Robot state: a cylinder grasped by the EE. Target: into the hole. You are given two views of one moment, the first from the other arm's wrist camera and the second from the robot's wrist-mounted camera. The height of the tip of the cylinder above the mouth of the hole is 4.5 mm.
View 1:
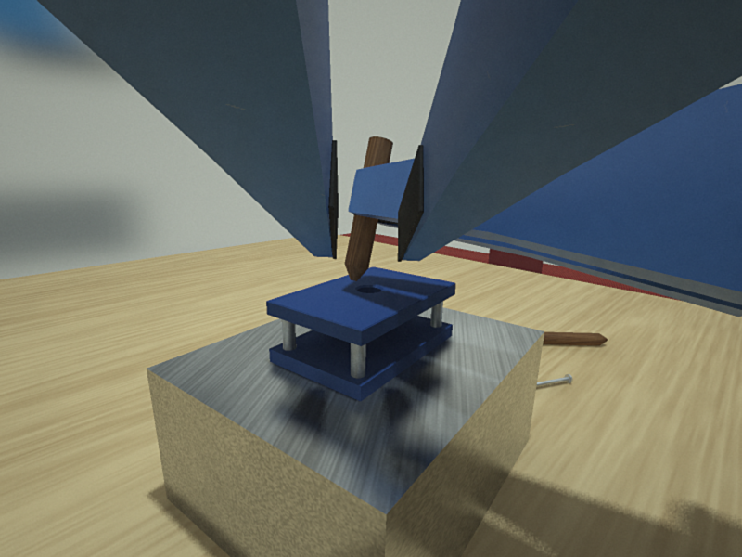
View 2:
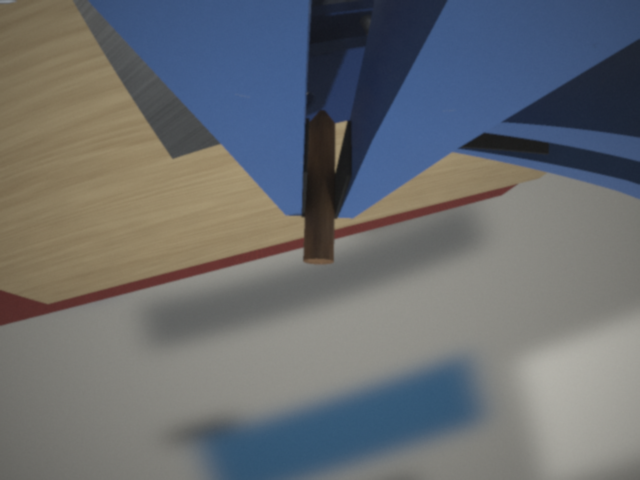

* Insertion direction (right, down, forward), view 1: [-0.01, 0.96, 0.29]
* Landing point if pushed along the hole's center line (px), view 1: (353, 291)
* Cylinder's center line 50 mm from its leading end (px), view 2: (318, 243)
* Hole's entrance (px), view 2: (301, 102)
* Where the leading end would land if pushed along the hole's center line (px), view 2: (318, 102)
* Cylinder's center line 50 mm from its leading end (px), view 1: (378, 155)
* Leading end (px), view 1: (353, 280)
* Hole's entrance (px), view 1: (369, 288)
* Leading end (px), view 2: (322, 111)
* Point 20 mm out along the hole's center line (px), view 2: (317, 147)
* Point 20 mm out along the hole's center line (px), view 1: (370, 240)
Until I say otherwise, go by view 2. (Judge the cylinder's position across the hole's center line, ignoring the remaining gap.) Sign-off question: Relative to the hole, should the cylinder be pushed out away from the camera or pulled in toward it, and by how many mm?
In toward the camera, 4.2 mm
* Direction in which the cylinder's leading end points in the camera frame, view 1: [-0.19, 0.98, 0.02]
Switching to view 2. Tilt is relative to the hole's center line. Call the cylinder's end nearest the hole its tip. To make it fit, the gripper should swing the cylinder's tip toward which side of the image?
Left
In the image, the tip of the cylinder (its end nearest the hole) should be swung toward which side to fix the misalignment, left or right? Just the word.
left
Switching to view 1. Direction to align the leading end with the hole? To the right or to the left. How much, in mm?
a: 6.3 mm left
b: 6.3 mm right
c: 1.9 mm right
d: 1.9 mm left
b
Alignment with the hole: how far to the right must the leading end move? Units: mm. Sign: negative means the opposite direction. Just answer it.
+6.3
